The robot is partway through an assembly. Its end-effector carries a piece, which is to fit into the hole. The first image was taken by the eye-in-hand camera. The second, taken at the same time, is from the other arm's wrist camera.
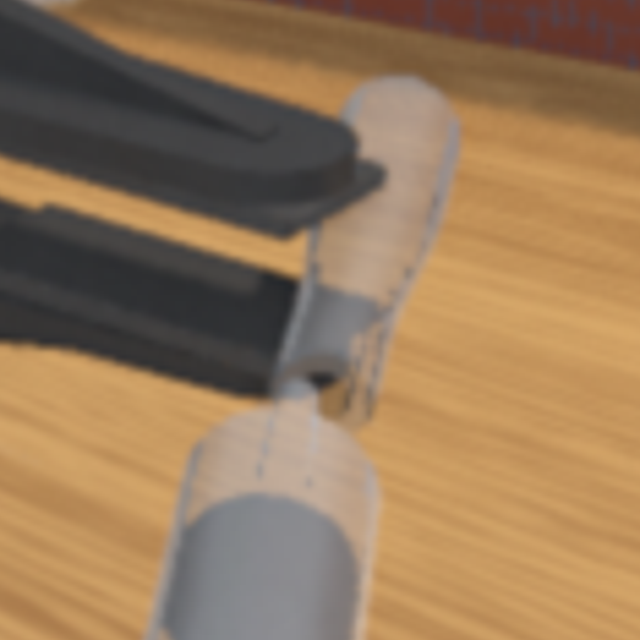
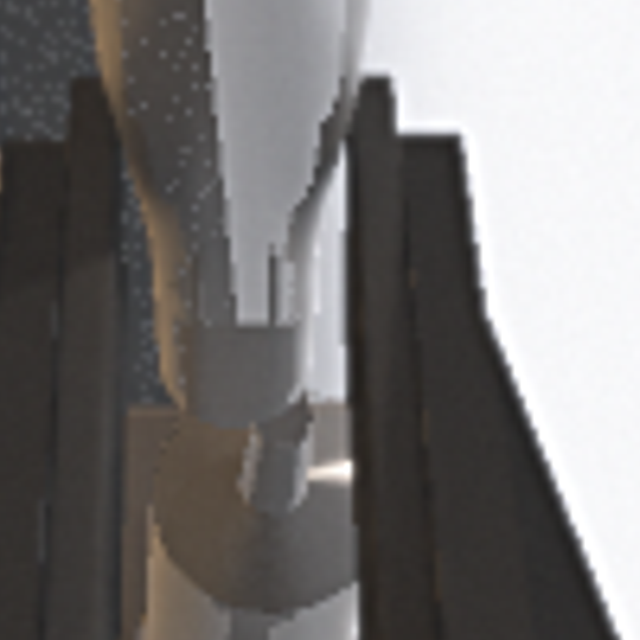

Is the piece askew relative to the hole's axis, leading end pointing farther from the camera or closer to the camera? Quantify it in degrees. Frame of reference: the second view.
3 deg closer
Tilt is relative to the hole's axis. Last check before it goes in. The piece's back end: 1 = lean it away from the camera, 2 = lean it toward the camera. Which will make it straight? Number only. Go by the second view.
2
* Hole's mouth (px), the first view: [322, 398]
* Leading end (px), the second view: [284, 418]
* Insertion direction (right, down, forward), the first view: [0.12, -0.58, 0.81]
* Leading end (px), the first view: [297, 398]
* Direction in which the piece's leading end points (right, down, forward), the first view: [0.07, -0.62, 0.78]
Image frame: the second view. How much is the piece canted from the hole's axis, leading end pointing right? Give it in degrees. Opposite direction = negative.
2
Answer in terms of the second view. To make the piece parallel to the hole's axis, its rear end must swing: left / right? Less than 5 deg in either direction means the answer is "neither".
neither
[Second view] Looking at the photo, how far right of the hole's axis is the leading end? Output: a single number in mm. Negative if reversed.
3
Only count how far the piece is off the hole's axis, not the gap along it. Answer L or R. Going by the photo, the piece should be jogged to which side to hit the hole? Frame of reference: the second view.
L
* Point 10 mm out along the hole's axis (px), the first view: [307, 451]
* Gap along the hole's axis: 6 mm
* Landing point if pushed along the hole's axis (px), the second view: [285, 379]
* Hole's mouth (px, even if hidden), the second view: [236, 359]
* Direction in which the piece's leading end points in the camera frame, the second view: [0.12, -0.41, -0.90]
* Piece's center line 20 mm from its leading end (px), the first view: [275, 522]
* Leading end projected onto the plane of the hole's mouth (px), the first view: [307, 366]
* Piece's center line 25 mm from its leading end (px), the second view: [265, 535]
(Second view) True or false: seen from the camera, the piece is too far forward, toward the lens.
True
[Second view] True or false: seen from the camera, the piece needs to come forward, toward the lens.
False
